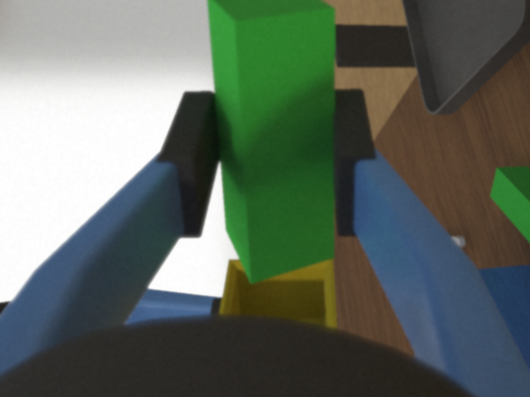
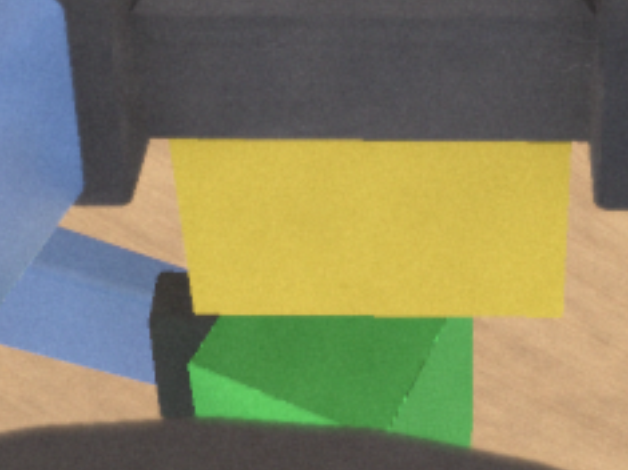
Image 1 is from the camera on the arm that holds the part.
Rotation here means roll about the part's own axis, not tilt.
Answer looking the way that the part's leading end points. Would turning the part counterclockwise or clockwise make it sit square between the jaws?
Clockwise
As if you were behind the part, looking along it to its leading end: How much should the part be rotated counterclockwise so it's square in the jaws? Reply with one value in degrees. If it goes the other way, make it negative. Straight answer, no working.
-23
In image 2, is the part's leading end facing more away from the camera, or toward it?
Toward
